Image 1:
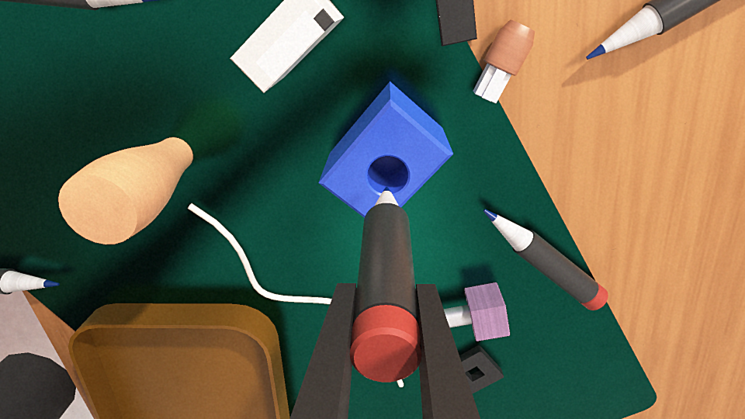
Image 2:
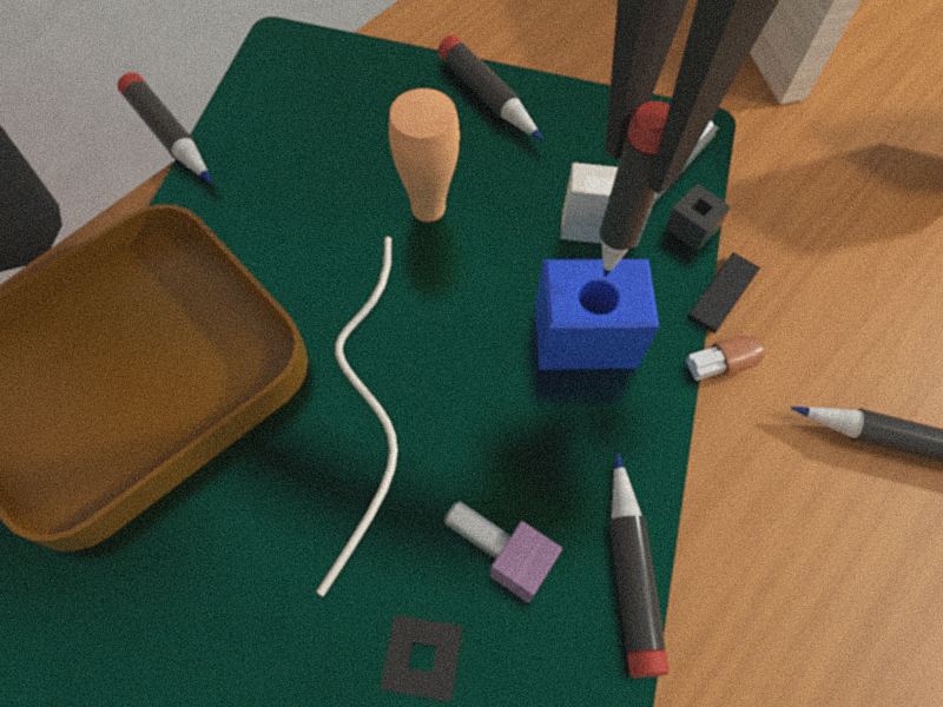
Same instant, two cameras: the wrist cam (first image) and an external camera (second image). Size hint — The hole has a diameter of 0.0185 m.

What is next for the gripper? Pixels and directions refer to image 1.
It's lined up and straight, so guide it straight in.
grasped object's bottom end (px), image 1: (386, 188)
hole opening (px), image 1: (387, 176)
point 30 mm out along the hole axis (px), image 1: (387, 204)
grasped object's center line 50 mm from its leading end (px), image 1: (386, 251)
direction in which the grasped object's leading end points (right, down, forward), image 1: [0.03, -0.43, 0.90]
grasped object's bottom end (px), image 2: (605, 275)
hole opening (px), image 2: (598, 296)
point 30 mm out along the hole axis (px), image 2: (610, 259)
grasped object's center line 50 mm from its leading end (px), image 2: (628, 204)
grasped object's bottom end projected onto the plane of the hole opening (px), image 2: (599, 294)
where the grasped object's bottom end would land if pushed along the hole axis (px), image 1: (386, 174)
